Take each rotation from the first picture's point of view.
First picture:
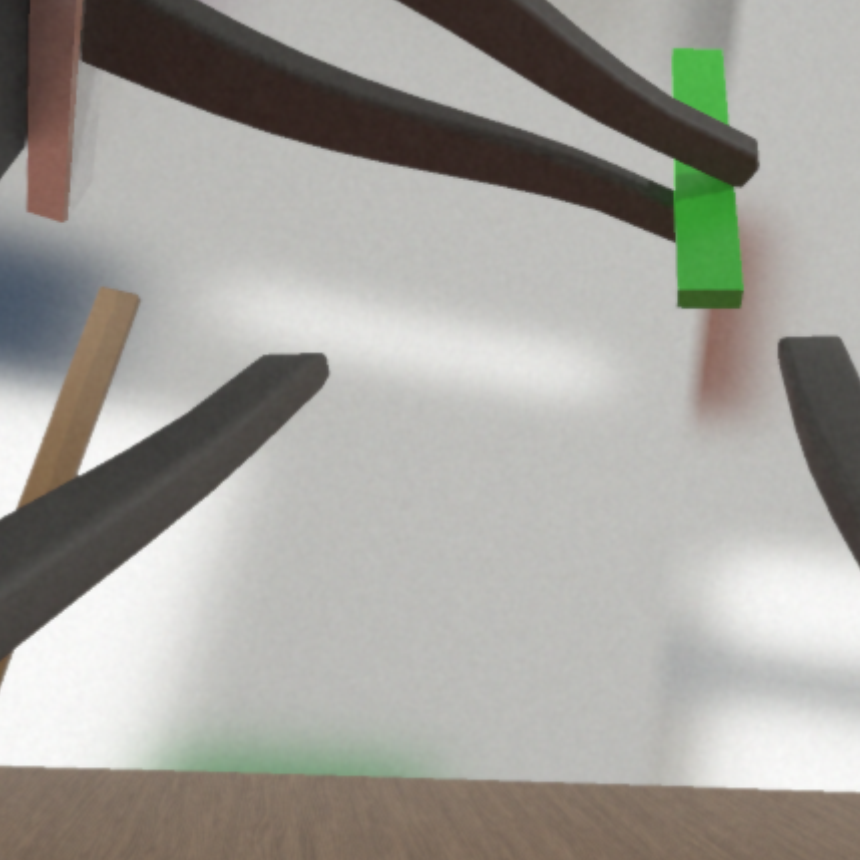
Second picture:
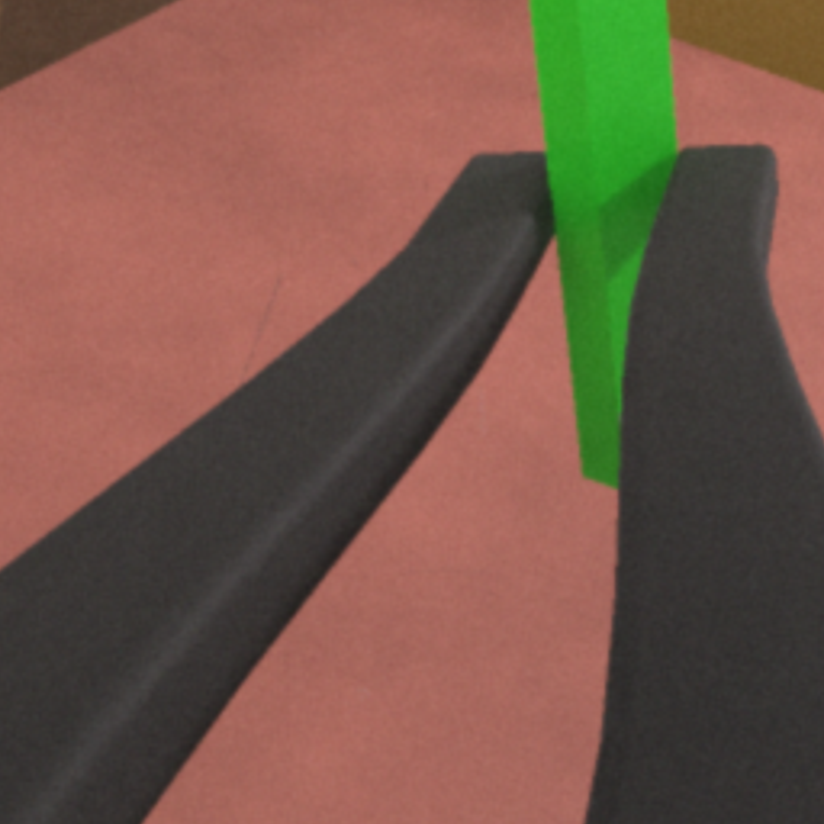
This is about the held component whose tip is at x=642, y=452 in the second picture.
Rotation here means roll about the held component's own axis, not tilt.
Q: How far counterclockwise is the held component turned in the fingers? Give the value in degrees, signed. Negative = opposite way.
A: 29
